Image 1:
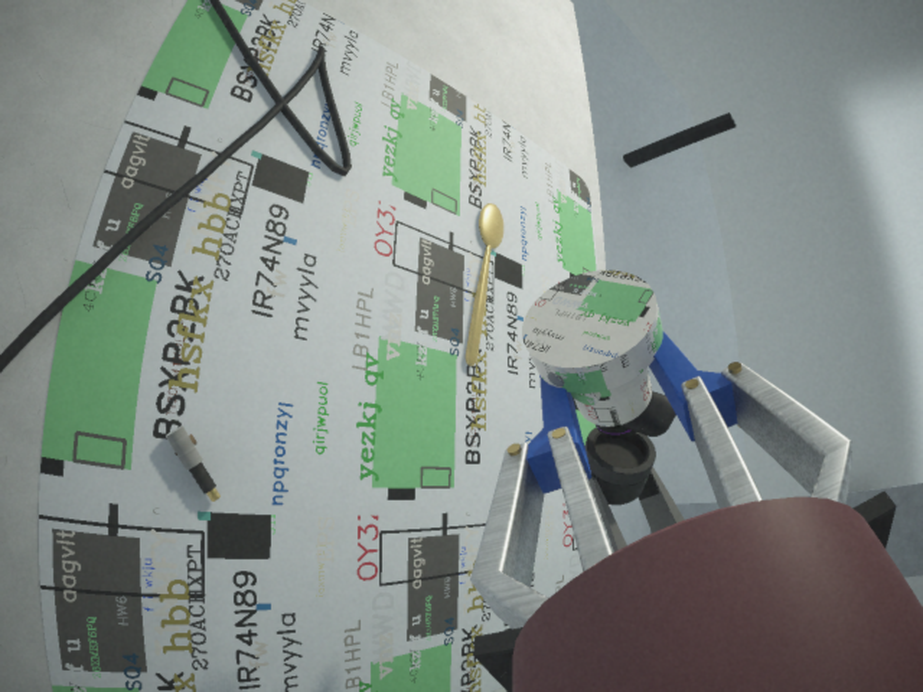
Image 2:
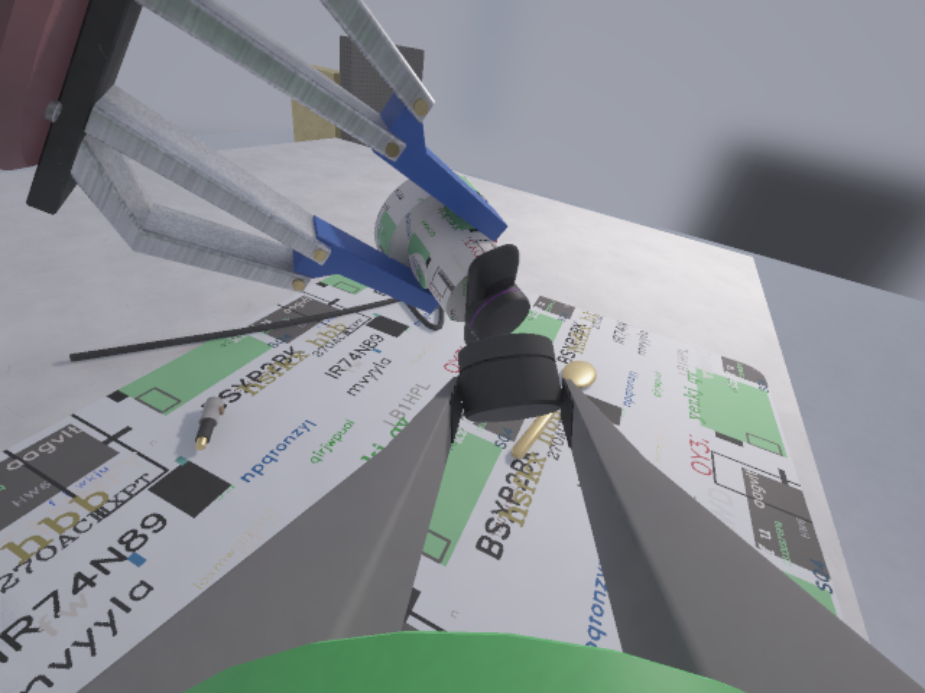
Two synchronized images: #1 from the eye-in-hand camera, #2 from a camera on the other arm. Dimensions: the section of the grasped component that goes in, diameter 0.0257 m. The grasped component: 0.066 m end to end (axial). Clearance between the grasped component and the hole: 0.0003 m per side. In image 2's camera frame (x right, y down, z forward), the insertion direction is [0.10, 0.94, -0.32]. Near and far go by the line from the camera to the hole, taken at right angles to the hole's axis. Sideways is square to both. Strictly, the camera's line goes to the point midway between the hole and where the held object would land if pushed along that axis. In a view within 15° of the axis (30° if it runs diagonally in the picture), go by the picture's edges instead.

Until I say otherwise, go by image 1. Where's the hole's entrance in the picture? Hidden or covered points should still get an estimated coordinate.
(621, 446)
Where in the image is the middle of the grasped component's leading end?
(620, 416)
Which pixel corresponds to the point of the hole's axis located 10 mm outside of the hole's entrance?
(626, 431)
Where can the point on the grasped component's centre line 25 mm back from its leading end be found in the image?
(610, 383)
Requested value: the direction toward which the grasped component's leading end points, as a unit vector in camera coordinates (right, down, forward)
[0.42, 0.69, 0.59]
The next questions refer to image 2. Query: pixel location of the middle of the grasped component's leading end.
(504, 322)
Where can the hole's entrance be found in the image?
(504, 349)
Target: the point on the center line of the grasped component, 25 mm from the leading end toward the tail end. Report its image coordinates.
(472, 280)
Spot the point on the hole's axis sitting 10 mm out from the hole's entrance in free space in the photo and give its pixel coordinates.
(501, 325)
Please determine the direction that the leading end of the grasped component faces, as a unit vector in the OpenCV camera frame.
[0.51, 0.74, -0.45]
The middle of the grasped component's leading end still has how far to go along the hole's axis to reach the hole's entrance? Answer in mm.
13.6 mm
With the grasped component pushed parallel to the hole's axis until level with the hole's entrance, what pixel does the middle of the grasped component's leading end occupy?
(509, 354)
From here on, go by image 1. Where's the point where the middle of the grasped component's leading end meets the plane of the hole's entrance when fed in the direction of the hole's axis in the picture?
(614, 437)
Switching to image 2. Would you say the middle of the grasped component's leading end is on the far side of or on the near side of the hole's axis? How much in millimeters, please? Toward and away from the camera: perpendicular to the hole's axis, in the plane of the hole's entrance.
6.7 mm to the far side
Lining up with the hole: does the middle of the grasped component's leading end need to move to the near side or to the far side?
near side
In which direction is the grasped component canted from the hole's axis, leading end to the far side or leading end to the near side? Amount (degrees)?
8° to the near side
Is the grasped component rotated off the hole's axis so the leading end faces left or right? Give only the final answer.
right
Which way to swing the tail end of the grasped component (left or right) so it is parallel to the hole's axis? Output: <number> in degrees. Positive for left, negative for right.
-26
